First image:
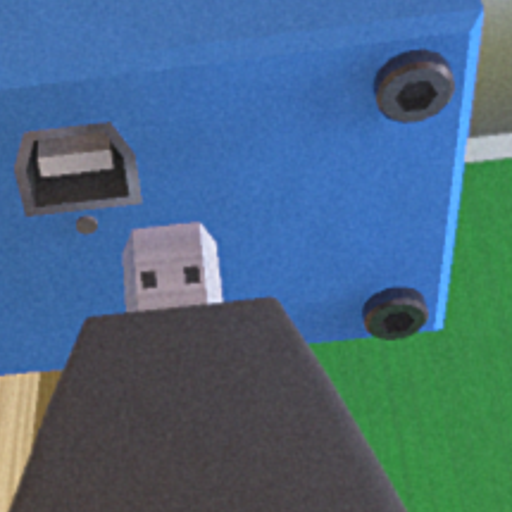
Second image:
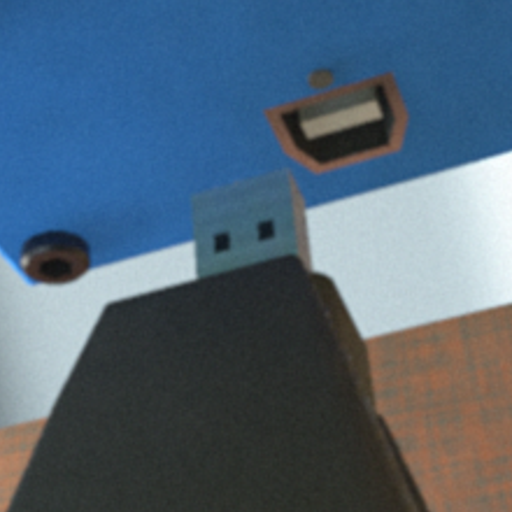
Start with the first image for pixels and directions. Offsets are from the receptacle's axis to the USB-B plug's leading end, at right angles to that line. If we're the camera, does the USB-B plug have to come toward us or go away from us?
toward us
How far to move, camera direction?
2.7 mm toward the camera.
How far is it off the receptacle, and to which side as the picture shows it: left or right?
7.7 mm to the right
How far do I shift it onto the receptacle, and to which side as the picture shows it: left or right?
7.7 mm to the left
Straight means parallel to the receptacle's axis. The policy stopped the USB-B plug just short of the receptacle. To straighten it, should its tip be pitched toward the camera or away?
Its tip should be pitched away from the camera.
